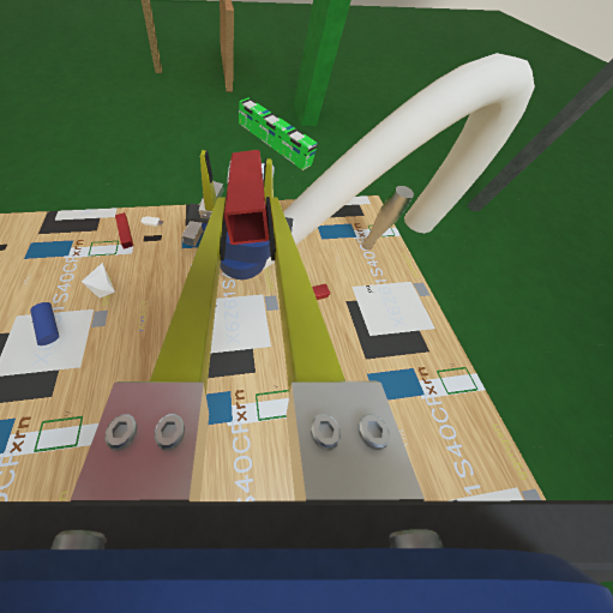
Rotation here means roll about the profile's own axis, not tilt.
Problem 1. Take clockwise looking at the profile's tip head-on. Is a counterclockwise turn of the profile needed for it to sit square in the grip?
yes
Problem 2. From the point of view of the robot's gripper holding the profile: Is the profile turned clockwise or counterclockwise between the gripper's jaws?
counterclockwise
